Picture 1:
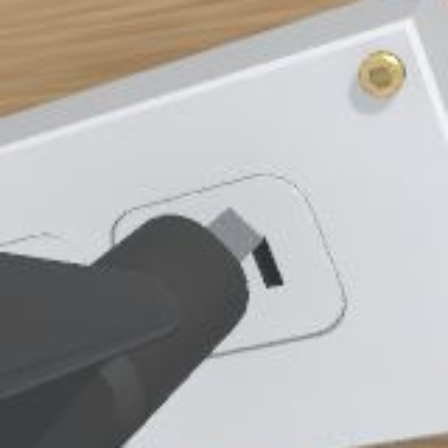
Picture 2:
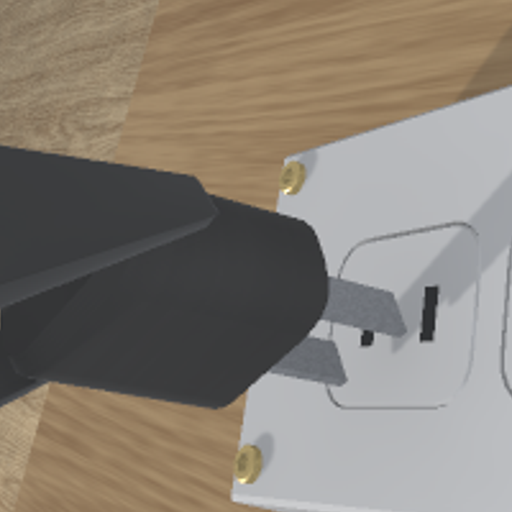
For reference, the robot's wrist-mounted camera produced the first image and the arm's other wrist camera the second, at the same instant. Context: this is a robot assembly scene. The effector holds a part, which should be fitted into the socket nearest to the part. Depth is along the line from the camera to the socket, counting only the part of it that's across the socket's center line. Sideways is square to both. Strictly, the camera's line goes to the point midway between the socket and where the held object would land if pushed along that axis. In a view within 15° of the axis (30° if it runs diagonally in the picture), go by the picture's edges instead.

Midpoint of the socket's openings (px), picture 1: (224, 272)
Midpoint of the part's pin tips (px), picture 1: (217, 254)
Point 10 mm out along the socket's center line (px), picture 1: (202, 304)
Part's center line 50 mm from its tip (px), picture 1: (26, 429)
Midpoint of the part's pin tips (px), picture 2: (368, 340)
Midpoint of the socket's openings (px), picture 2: (398, 317)
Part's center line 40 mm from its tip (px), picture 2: (123, 285)
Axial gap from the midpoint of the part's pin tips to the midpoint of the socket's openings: 3.4 mm
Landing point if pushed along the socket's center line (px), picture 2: (387, 346)
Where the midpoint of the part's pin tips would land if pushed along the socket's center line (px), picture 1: (224, 244)

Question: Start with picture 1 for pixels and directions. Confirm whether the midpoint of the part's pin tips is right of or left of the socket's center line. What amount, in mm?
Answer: Left, 2.2 mm

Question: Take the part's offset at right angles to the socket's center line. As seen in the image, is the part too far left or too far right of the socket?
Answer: Too far left

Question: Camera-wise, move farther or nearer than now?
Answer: Farther

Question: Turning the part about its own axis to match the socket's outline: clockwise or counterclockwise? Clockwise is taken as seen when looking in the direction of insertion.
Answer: Clockwise

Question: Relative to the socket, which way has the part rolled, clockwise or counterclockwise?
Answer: Counterclockwise

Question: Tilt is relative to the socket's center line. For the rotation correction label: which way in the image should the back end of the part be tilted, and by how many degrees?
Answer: Right, 7°

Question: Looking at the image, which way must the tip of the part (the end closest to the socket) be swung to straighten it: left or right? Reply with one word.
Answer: left
